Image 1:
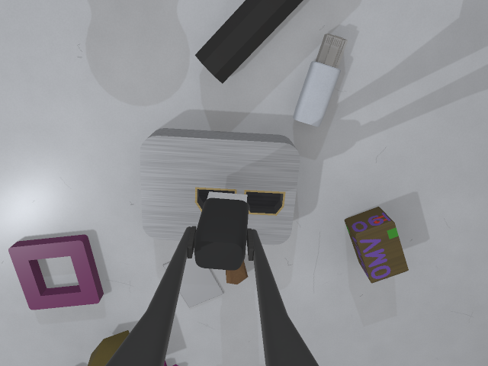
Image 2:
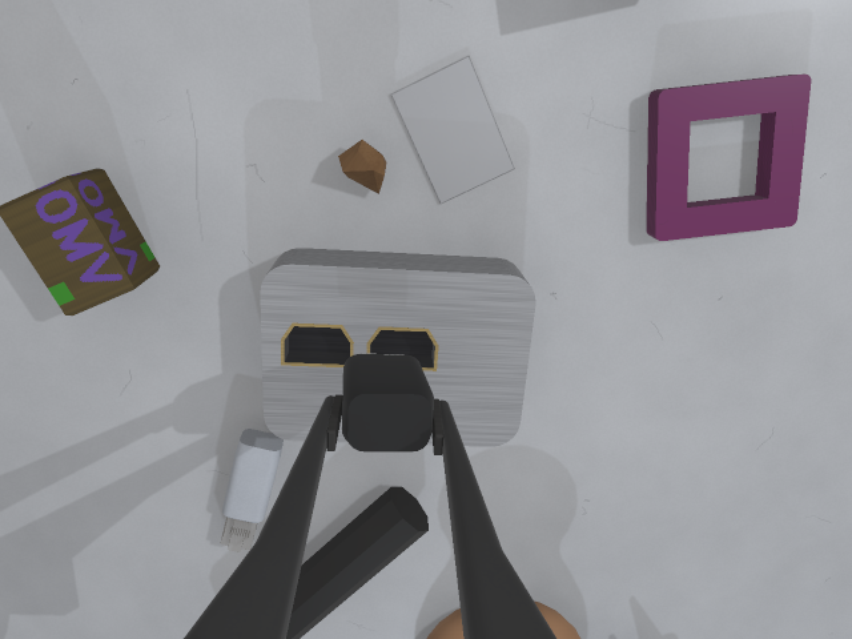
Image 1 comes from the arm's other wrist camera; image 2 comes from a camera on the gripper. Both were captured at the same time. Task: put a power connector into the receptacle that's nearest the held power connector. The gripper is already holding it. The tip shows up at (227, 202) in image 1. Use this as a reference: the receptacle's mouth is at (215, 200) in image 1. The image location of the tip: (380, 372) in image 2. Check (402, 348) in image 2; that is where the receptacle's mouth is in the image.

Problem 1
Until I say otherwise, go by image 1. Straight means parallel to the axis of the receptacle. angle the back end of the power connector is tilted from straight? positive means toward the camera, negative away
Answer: -8.8°

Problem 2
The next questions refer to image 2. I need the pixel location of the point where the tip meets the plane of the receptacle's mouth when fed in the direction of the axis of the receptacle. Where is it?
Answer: (380, 358)

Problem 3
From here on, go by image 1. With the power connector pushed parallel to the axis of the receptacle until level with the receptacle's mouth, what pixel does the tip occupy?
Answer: (228, 195)

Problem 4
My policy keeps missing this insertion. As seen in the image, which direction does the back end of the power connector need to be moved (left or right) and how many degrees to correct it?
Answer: Right, 3.1 degrees

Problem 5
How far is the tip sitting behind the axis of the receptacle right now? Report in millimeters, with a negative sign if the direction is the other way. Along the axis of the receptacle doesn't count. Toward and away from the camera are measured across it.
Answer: -4

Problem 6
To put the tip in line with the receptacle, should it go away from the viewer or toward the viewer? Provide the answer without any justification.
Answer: away

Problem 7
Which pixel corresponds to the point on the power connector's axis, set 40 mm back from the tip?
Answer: (219, 248)

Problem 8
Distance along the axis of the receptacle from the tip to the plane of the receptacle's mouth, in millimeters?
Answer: 11 mm

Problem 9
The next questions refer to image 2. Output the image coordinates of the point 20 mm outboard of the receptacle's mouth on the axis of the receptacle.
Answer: (403, 374)

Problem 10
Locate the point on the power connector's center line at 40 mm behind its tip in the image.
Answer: (388, 416)

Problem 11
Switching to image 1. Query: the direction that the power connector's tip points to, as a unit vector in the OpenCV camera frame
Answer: [0.05, -0.47, 0.88]

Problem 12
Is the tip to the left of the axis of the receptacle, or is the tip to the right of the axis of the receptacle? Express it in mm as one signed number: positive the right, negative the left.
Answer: 7

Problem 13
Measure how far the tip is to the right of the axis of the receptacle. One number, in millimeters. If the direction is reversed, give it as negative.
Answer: 7
